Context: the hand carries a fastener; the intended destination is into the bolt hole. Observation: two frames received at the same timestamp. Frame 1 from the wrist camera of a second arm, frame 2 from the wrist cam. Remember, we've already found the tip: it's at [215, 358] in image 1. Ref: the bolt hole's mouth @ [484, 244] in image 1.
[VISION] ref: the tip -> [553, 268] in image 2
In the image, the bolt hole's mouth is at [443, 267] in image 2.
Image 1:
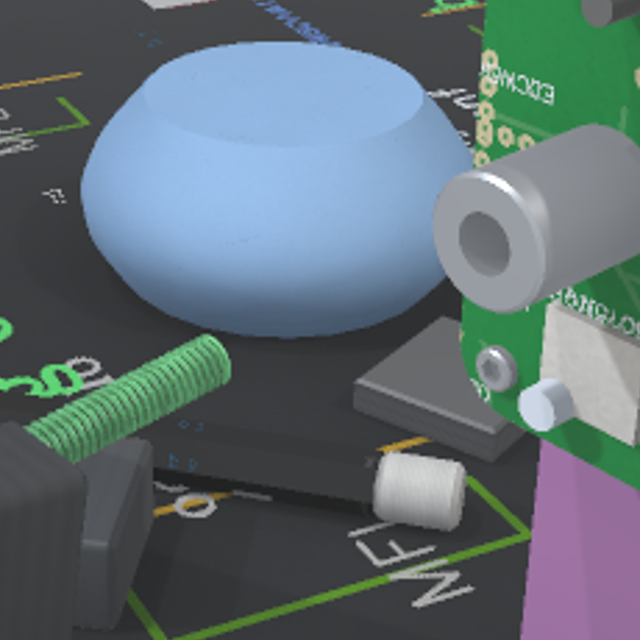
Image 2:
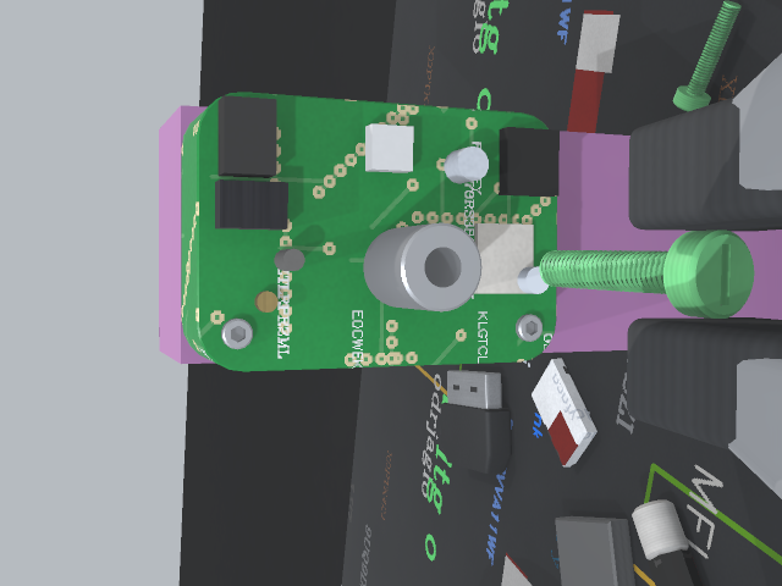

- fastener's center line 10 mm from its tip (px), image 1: [105, 416]
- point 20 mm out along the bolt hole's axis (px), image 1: [305, 321]
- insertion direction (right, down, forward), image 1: [0.77, -0.29, 0.57]
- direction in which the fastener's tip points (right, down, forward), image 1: [0.78, -0.37, 0.50]
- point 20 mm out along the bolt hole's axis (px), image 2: [514, 266]
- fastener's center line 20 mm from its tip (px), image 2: [691, 273]
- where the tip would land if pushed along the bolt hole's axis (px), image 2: [442, 269]
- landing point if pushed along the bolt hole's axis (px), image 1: [481, 243]

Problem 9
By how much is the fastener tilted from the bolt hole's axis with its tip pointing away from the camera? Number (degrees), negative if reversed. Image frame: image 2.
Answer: -6

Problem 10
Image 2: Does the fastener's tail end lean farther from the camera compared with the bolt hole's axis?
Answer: yes
